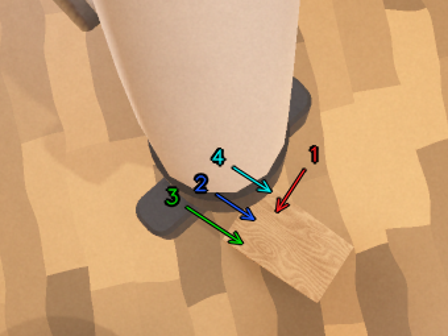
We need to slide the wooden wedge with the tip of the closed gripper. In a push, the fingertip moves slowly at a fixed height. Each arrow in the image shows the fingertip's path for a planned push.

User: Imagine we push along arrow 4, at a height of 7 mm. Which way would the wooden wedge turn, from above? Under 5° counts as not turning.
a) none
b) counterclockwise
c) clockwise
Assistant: c
